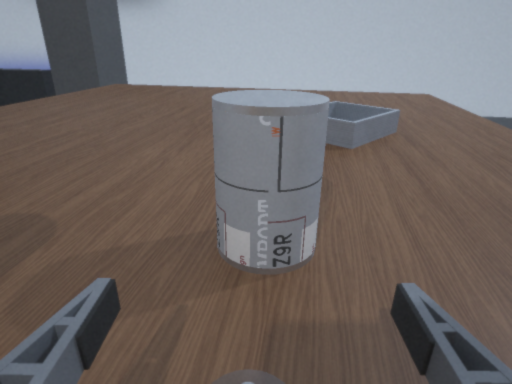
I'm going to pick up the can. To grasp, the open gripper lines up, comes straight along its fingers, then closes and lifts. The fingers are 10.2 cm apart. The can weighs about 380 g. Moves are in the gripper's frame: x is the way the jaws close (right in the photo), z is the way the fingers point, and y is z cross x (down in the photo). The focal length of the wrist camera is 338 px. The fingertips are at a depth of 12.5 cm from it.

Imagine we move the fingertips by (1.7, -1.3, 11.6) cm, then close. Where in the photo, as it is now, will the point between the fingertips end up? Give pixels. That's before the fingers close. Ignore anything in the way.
(282, 162)

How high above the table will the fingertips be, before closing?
6.8 cm

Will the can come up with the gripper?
Yes

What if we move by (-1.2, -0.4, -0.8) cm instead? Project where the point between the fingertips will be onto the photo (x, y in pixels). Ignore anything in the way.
(221, 302)

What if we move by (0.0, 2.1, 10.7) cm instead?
(256, 213)

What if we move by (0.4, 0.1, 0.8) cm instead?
(266, 284)
